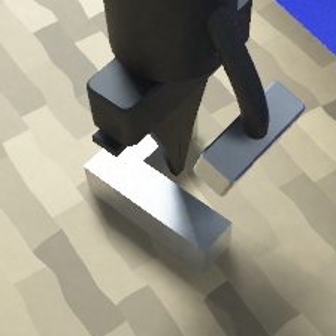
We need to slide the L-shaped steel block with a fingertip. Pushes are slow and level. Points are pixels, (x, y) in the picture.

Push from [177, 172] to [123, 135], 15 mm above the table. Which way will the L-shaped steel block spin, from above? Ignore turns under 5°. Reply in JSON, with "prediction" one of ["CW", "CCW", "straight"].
{"prediction": "CCW"}
